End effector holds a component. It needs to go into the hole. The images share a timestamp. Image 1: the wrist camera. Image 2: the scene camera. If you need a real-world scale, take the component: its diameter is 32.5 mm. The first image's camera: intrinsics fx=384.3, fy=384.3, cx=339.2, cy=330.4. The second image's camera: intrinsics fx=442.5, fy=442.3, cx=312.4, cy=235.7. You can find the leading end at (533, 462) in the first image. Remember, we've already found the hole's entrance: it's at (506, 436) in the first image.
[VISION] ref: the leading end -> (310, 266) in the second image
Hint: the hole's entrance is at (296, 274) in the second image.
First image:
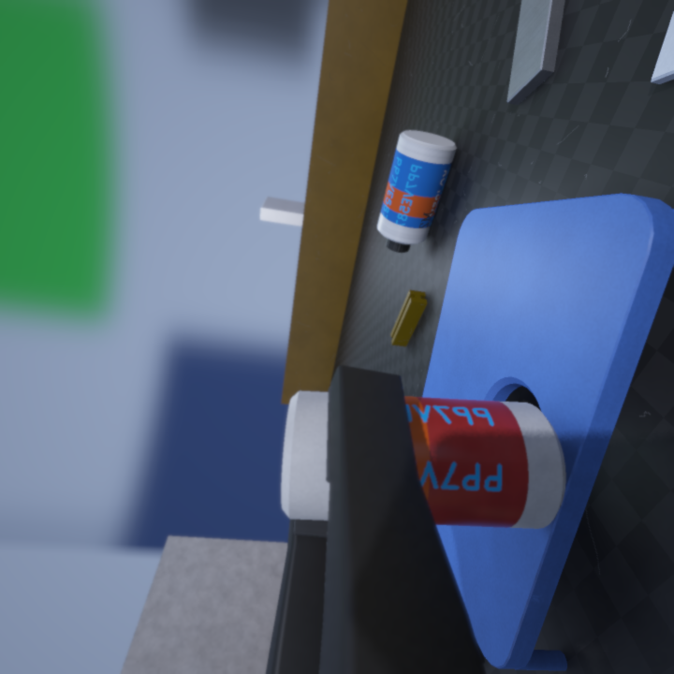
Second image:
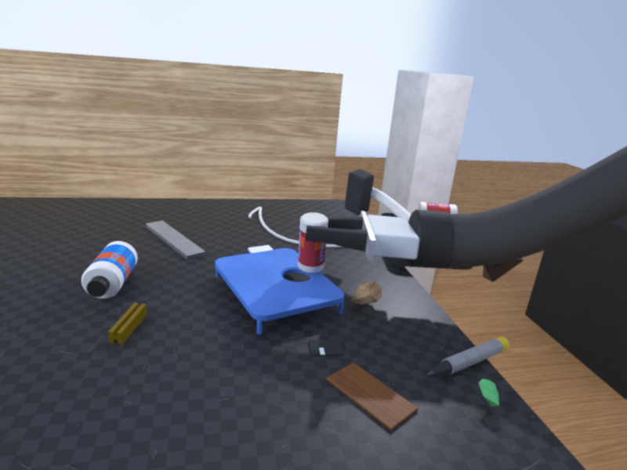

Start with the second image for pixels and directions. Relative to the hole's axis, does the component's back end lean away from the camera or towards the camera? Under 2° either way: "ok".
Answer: towards
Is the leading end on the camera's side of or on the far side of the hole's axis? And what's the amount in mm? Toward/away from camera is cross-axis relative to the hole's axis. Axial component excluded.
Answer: far side, 13.9 mm
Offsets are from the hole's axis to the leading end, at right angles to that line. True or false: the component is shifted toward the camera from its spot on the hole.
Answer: False
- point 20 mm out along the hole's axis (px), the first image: (449, 430)
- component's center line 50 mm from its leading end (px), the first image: (352, 454)
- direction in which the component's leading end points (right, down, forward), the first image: [1.00, 0.06, 0.04]
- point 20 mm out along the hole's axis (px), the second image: (298, 259)
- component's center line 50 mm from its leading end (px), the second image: (313, 231)
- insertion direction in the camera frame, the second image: [-0.07, 0.92, 0.38]
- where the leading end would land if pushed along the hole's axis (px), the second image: (310, 270)
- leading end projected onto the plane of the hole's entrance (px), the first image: (548, 464)
